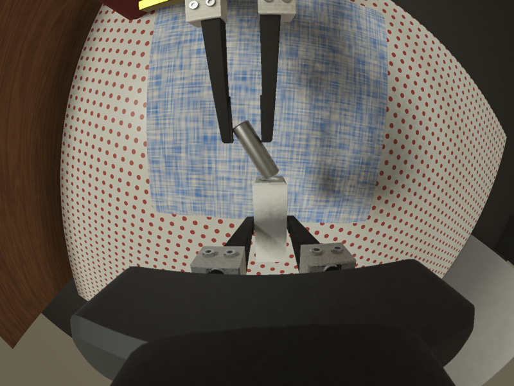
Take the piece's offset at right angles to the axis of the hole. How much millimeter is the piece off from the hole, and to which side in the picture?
1.6 mm to the right

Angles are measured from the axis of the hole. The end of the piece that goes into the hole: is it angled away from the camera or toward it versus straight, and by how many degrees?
Away from the camera, 7°

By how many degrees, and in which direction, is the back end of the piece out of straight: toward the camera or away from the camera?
7°, toward the camera

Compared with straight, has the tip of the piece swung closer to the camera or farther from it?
farther

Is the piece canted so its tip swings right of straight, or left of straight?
Right

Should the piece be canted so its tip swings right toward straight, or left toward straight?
Left

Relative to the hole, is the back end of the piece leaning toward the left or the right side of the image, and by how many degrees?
Toward the left side, 29 degrees

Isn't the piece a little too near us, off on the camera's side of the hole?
Yes

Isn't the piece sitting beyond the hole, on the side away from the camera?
No
